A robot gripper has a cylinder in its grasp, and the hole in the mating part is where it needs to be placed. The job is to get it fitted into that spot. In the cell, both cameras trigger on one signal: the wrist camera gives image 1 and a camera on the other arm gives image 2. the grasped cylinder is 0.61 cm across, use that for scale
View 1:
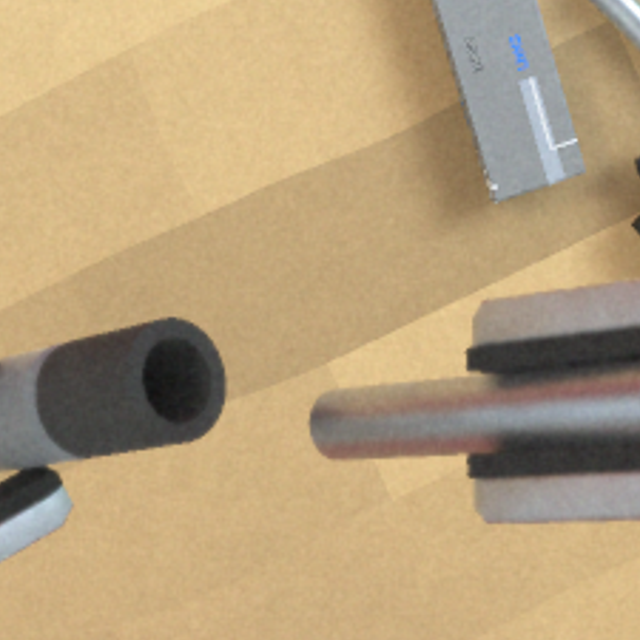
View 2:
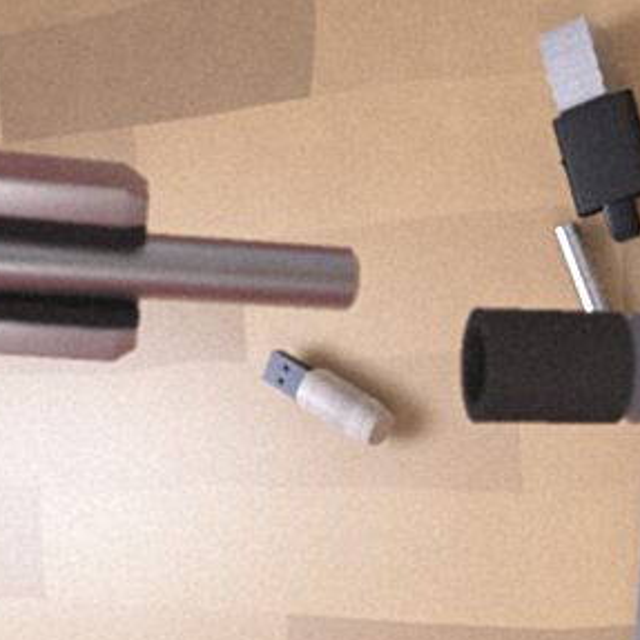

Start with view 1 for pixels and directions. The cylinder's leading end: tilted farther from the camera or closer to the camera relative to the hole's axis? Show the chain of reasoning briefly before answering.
Leading end at (332, 424)
30 mm back along its center line: (594, 406)
If it were straight, that would be at (611, 381)
The difference has a component of 19.3 px closer to the camera
At about 9.07 px/mm, that's 19.3 / 9.07 = 2.1 mm
Its tail end leans asin(2.1 / 30) = 4° that way, so its leading end points farther from the camera
Final answer: farther
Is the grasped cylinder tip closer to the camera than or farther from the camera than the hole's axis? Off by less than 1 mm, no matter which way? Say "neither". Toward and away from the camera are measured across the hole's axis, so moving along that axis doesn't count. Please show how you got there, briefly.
View 1: leading end at (332, 424), hole at (177, 380)
View 2: leading end at (353, 279), hole at (475, 365)
Let g be the gap along the axis, d the offset away from view 1's camera, and s the offset downward in view 1
s ≈ 6.1 mm
In view 1 it looks 12.2 mm out along the axis: 0.62 g + 0.78 d - 0.02 s = 12.2
In view 2 it looks 11.7 mm out along the axis: 0.96 g + 0.26 d - 0.08 s = 11.7
Solving: g = 10.7 mm, d = 7.3 mm
Final answer: farther
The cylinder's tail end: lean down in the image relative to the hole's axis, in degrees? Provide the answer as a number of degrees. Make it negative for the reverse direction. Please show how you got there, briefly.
Leading end at (332, 424)
30 mm back along its center line: (594, 406)
If it were straight, that would be at (611, 381)
The difference has a component of 21.4 px down in the image
At about 13.8 px/mm, that's 21.4 / 13.8 = 1.6 mm
Its tail end leans asin(1.6 / 30) = 3° that way, so its leading end points up in the image
Final answer: 3
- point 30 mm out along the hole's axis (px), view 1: (423, 330)
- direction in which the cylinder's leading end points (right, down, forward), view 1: [-0.56, -0.03, 0.83]
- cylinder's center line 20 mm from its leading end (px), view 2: (141, 265)
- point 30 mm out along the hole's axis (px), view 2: (151, 359)
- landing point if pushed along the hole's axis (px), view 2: (463, 283)
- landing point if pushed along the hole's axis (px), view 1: (250, 437)
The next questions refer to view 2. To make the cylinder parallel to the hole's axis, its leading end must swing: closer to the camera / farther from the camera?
closer
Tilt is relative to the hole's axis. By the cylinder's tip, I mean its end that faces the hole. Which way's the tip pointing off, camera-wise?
Away from the camera.
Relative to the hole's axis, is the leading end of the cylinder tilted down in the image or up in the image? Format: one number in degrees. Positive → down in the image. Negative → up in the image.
2
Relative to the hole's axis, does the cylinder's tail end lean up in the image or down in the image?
up
